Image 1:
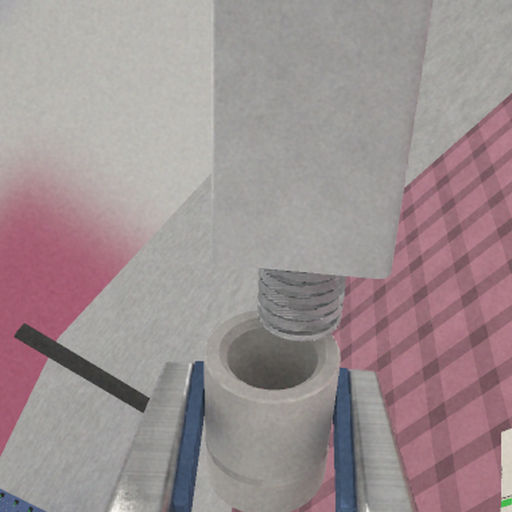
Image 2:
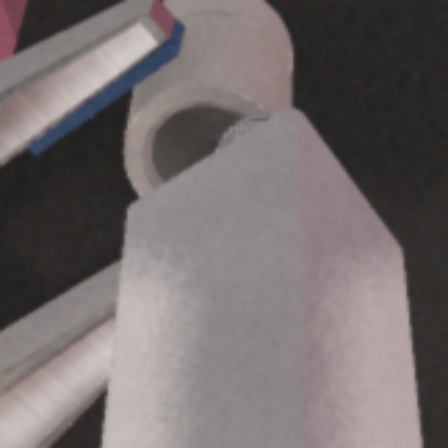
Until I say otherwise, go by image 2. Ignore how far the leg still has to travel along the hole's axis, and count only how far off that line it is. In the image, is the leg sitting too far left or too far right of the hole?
Right
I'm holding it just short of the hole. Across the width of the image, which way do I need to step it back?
To the left.
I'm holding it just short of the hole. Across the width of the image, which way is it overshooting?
To the right.
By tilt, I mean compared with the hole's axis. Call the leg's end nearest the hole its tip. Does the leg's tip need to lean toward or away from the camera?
It needs to lean toward the camera.
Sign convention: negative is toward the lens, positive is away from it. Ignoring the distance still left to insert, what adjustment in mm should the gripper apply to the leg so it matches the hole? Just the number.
2.1
